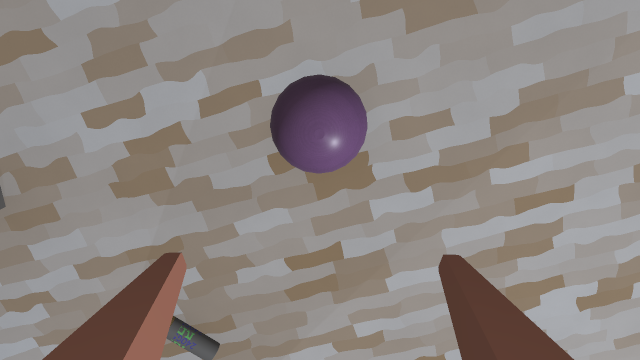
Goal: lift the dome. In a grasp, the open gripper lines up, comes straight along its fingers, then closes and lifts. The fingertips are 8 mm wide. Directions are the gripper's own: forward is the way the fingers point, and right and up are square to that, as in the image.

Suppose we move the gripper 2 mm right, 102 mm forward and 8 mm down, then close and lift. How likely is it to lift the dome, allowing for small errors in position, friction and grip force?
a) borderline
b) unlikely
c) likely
c
